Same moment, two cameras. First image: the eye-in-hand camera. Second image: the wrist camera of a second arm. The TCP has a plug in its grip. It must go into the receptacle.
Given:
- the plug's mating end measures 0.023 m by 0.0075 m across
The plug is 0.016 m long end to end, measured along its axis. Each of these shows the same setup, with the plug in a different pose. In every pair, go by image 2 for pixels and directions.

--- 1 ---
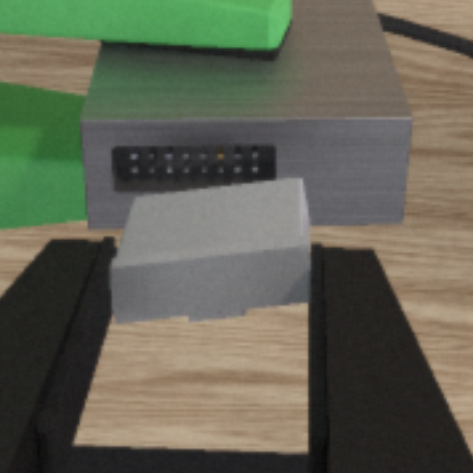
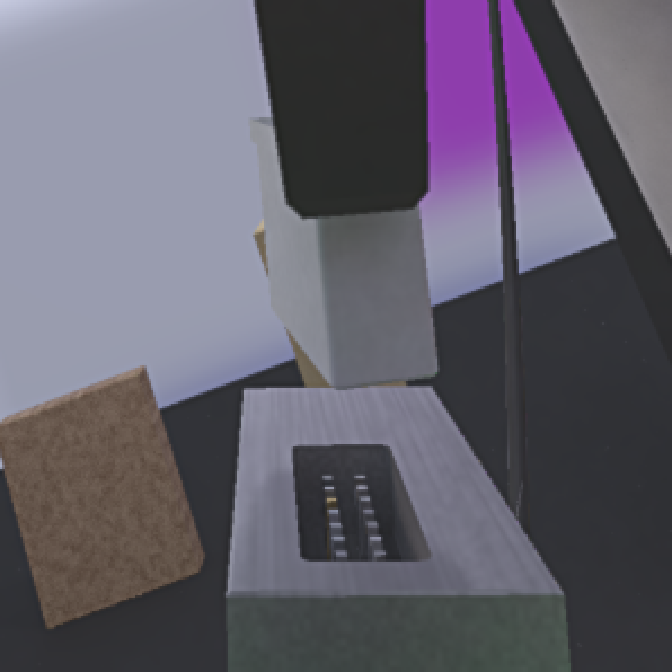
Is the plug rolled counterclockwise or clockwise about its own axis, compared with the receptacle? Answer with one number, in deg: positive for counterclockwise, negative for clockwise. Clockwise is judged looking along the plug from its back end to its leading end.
10
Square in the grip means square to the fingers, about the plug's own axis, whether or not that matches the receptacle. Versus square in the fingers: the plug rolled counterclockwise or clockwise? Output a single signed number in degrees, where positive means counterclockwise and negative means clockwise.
10
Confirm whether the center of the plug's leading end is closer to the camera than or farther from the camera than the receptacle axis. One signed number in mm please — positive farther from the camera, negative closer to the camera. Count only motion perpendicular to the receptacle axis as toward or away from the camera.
4.0
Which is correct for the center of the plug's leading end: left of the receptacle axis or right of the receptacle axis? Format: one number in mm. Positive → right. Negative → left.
-0.1

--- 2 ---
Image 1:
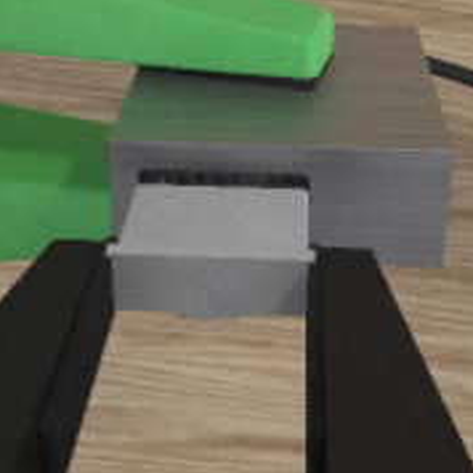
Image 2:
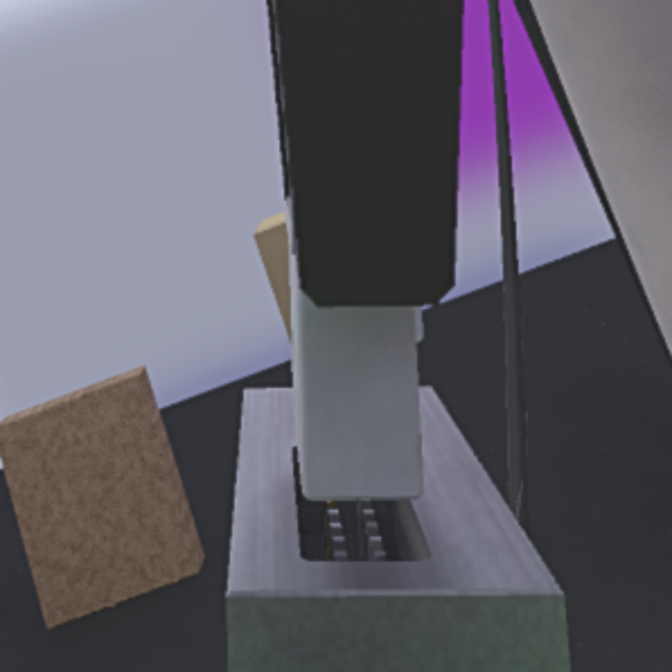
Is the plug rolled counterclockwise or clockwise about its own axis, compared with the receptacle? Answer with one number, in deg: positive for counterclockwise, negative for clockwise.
0
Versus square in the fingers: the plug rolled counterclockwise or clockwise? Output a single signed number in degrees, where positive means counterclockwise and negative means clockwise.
0
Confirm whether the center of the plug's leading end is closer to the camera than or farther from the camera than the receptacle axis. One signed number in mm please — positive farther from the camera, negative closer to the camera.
0.0
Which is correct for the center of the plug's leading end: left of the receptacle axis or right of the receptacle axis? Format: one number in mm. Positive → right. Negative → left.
0.0

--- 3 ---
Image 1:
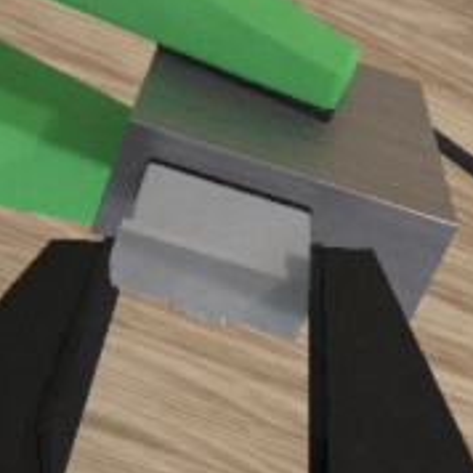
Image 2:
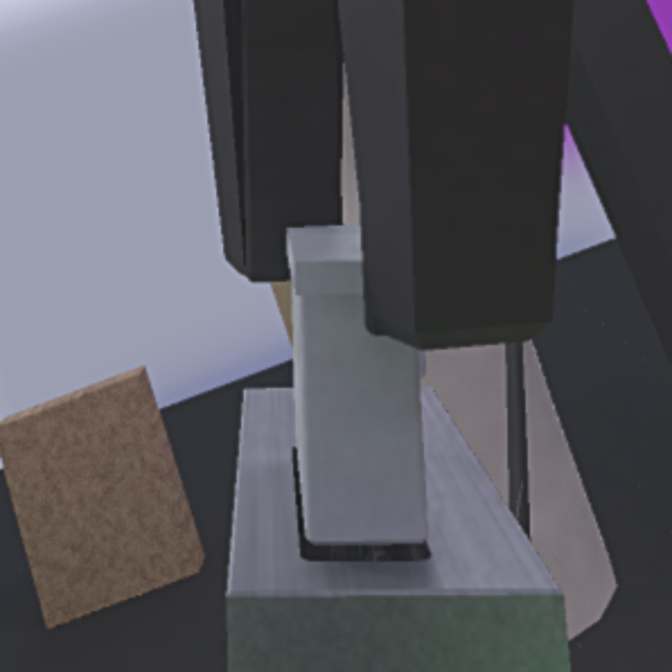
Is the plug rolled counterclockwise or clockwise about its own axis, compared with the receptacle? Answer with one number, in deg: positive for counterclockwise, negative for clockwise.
0
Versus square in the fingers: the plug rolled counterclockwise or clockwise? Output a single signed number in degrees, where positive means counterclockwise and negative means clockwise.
-18
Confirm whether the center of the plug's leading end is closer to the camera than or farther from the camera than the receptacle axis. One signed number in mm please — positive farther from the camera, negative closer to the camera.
0.0
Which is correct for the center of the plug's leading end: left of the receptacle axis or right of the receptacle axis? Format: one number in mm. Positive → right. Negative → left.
0.1

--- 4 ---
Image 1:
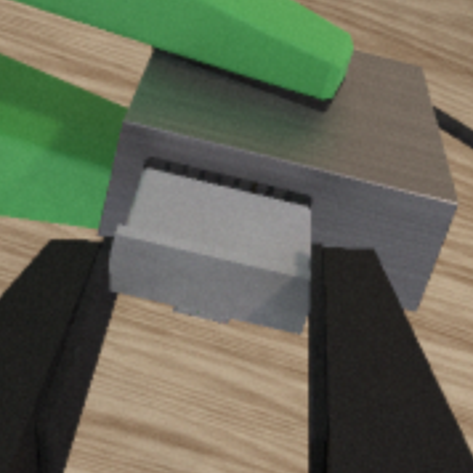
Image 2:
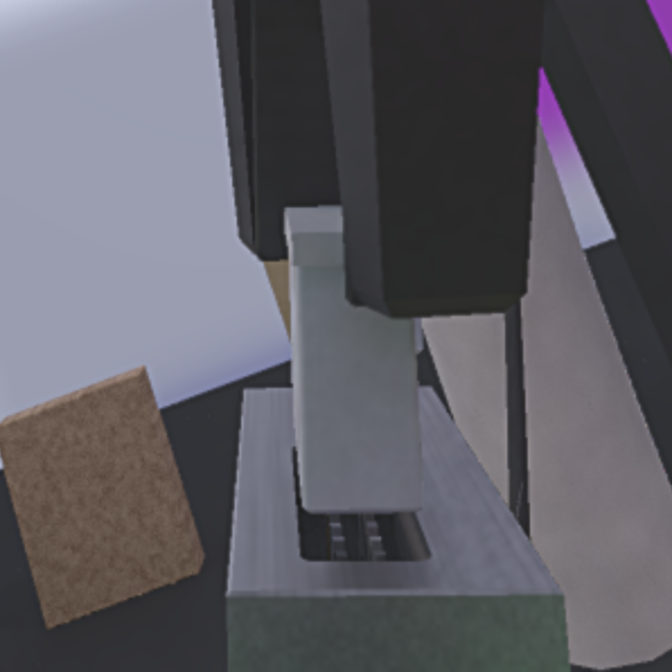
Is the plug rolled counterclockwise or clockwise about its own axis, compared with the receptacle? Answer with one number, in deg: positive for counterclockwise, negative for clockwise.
0
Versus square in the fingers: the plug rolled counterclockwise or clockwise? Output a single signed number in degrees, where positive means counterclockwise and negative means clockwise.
-14
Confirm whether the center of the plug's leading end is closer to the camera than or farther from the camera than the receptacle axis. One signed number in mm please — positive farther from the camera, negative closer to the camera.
0.0
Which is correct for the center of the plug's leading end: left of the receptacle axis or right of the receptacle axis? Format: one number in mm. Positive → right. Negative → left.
0.0

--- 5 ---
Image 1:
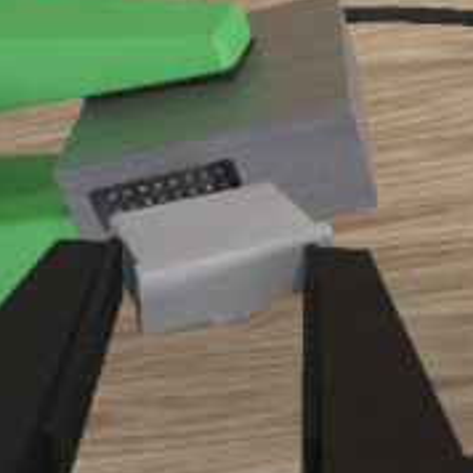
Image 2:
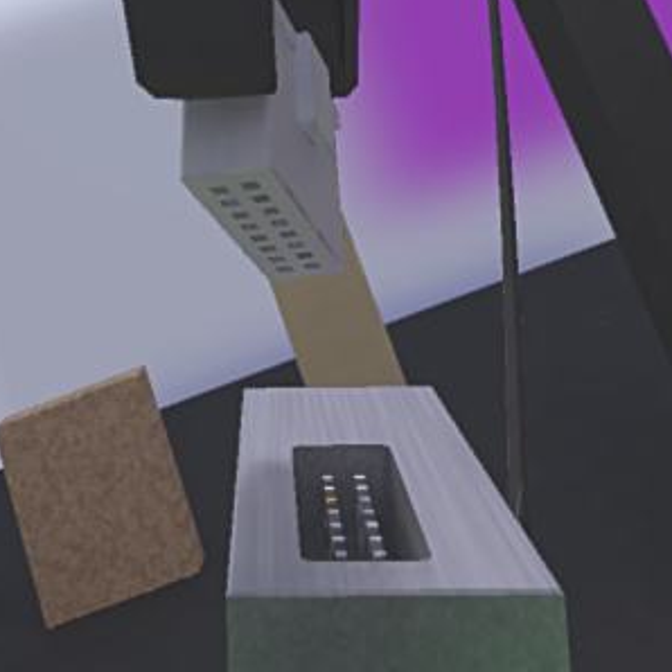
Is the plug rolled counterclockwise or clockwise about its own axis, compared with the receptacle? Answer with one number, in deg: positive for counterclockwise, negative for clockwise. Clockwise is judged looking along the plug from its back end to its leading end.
-17
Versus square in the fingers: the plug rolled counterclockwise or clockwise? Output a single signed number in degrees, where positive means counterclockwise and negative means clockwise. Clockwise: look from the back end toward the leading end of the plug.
2
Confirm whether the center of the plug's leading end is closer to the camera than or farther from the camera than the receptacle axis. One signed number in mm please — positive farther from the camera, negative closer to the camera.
7.8
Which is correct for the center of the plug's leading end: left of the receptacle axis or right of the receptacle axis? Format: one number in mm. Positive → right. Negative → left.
-5.7
